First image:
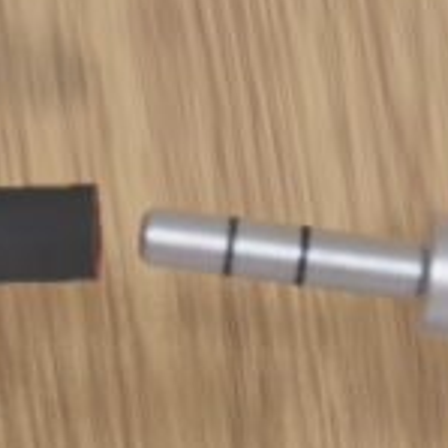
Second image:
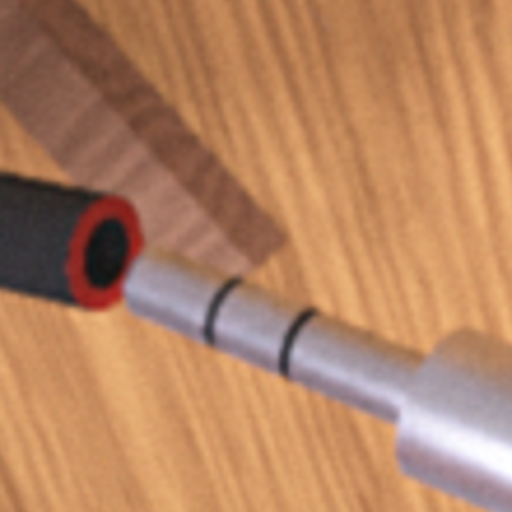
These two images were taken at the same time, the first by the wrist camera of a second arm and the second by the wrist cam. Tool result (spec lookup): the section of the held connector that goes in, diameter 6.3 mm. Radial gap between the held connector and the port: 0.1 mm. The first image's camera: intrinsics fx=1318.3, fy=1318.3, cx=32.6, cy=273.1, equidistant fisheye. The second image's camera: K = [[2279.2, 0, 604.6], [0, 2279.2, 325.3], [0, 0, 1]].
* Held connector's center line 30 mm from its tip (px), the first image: (424, 272)
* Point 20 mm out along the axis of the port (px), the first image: (286, 227)
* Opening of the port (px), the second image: (106, 253)
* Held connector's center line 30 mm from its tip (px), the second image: (439, 402)
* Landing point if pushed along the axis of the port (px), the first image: (96, 235)
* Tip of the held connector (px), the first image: (140, 234)
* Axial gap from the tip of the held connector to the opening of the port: 4.6 mm
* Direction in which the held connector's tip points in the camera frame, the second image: [-0.88, -0.34, 0.34]
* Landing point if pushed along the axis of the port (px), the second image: (96, 266)
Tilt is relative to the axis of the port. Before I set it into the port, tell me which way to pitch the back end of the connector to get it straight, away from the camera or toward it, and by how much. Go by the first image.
Away from the camera by 2.5°
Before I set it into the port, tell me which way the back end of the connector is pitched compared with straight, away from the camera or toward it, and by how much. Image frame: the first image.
Toward the camera by 2.5°
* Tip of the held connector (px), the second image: (139, 276)
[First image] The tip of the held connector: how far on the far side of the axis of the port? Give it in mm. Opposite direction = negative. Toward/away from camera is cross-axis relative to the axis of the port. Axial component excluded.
-1.6
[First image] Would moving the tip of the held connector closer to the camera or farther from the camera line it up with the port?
Farther
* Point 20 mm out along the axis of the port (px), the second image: (301, 298)
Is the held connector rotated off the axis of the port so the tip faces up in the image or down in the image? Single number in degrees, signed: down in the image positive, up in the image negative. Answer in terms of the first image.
-8.9
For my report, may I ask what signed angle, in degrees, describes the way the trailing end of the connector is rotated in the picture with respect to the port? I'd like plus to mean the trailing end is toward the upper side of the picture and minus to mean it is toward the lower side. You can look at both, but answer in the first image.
-8.9°
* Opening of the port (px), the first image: (97, 232)
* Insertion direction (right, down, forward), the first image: [-0.99, 0.02, 0.12]
